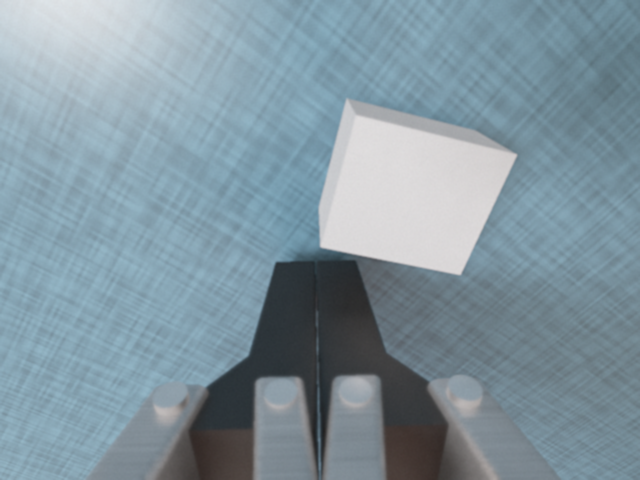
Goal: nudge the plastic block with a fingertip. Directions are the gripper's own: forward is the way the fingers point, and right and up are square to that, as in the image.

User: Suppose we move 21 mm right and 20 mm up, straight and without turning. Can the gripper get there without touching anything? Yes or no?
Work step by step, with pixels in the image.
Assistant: Path of the gripper's tip: (316, 297) to (410, 222)
Height above the table: 7 mm to 7 mm
After 10 mm, a finger hits the plastic block at (403, 262).
Answer: No

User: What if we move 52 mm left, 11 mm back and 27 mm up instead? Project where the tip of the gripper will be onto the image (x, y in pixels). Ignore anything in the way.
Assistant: (38, 219)
